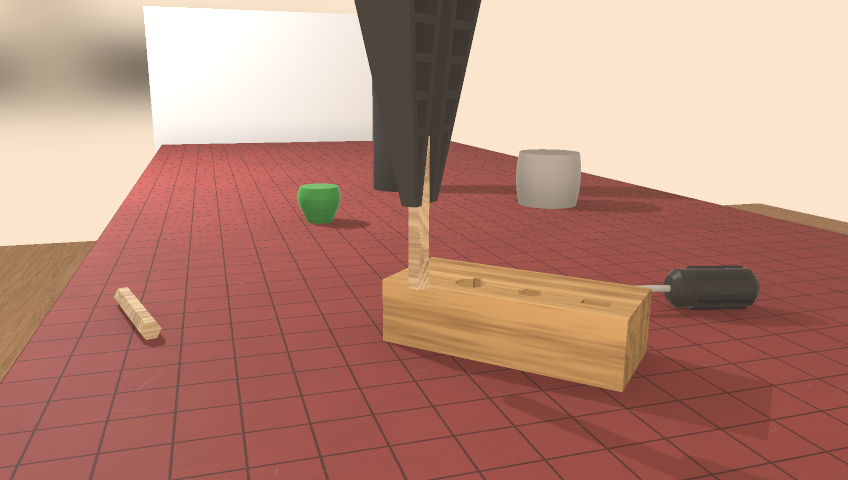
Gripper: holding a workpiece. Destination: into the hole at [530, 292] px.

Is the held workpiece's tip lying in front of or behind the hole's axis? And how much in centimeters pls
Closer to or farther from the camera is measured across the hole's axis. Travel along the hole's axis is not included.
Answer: In front, 0.64 cm

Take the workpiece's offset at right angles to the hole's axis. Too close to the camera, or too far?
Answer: Too close.
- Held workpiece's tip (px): [418, 286]
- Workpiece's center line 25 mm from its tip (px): [418, 220]
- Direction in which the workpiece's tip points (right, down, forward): [-0.01, 0.97, 0.22]

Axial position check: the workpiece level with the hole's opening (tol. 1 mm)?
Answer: No
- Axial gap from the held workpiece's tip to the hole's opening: 0.29 cm
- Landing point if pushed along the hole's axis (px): [418, 294]
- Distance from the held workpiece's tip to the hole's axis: 4.20 cm
